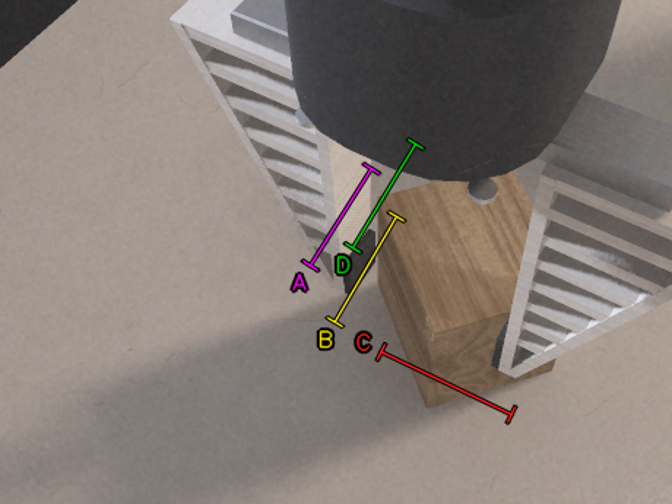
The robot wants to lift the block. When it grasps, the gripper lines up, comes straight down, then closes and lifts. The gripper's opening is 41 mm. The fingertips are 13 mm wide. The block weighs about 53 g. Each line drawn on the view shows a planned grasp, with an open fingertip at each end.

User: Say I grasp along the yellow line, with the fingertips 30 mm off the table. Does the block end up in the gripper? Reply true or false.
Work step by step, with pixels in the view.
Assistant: Open fingertips: [334, 322] and [396, 216]
Way in: a finger hits the block at [411, 188].
Answer: false
